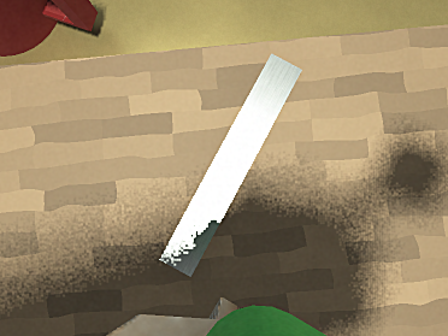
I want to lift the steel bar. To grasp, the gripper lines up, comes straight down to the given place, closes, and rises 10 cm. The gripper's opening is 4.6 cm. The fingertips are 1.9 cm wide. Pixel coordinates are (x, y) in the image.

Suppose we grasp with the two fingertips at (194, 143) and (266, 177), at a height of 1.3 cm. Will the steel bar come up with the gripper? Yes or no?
Yes
